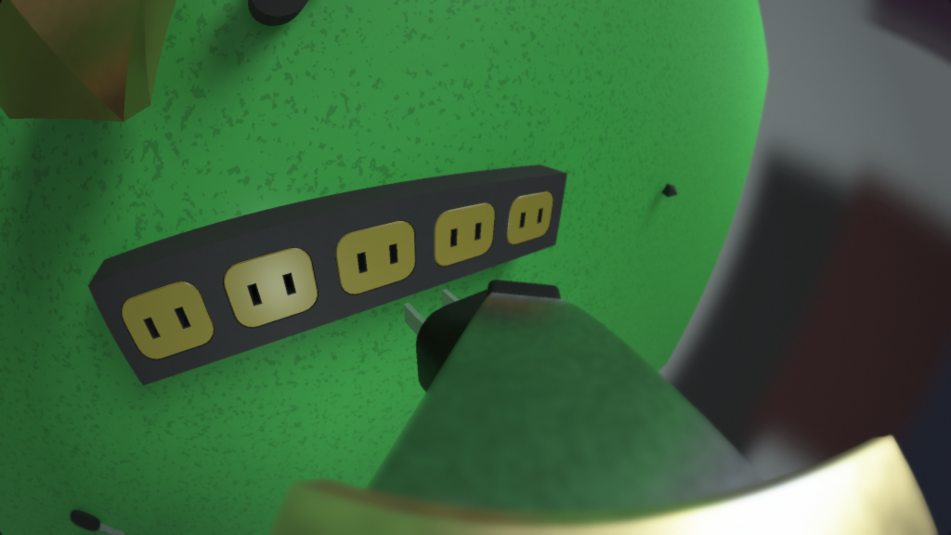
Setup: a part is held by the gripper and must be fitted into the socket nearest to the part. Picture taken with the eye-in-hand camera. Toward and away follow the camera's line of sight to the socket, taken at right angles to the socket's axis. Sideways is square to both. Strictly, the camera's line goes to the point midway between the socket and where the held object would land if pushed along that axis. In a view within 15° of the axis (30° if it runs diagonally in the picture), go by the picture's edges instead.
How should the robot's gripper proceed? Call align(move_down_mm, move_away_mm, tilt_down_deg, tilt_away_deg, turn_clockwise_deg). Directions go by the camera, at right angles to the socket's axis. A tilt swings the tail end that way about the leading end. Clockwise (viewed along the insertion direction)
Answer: align(0.2, 0.3, 0, 0, 0)
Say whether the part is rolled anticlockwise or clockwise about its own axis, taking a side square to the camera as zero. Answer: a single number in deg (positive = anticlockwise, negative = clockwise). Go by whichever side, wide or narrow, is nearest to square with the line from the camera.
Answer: -34
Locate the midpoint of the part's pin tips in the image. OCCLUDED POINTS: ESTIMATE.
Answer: (425, 304)
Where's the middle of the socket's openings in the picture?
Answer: (378, 258)
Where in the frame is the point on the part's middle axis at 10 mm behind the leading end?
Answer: (444, 322)
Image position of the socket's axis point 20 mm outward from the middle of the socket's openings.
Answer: (402, 283)
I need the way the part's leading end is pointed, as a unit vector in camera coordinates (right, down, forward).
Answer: [-0.61, -0.42, 0.67]
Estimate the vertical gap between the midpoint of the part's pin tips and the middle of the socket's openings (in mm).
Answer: 34.2 mm
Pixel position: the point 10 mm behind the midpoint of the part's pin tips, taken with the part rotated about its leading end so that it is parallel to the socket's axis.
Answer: (444, 322)
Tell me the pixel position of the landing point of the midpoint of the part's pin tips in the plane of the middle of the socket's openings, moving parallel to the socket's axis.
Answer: (378, 257)
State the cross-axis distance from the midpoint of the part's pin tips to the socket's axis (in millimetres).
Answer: 0.4 mm
